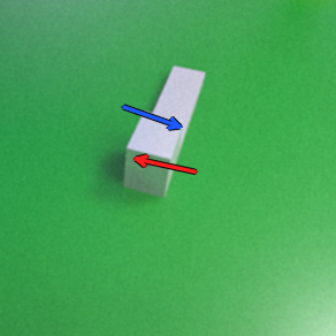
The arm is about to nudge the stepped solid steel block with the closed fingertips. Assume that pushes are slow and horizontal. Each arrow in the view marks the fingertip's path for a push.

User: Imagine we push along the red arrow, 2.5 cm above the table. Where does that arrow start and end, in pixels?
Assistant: From [195, 171] to [136, 159]

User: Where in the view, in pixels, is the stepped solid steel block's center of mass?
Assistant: [164, 131]

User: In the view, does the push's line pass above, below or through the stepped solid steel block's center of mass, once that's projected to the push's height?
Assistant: Below it

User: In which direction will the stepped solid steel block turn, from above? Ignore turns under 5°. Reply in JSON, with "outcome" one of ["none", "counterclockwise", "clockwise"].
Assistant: {"outcome": "clockwise"}
